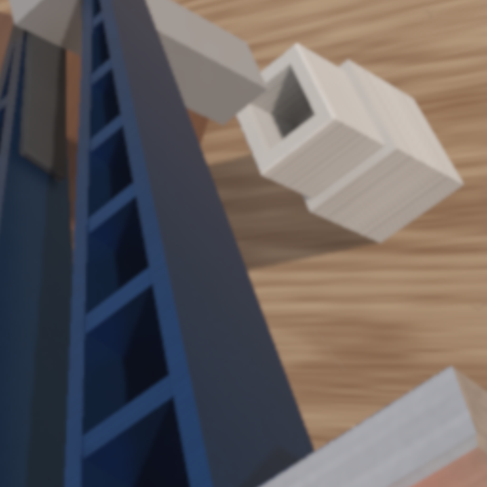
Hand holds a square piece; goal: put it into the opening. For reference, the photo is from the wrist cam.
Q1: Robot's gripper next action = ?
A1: It's lined up and straight, so guide it straight in.
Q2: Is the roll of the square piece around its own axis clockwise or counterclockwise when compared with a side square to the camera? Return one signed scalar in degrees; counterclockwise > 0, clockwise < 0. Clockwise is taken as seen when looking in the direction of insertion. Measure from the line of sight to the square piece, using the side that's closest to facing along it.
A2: -32
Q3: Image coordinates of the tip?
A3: [235, 83]
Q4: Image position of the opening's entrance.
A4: [278, 107]
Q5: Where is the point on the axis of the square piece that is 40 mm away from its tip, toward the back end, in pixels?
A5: [104, 14]
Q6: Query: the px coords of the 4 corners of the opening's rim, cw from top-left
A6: [243, 100], [290, 63], [315, 114], [266, 152]
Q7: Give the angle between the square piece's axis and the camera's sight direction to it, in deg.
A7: 43 deg
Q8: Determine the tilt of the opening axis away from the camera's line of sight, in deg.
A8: 40 deg
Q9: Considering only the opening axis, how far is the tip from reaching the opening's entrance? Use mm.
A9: 15.1 mm
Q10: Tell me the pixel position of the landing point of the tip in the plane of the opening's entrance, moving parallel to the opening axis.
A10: [277, 105]
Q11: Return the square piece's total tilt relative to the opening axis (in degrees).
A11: 0 deg
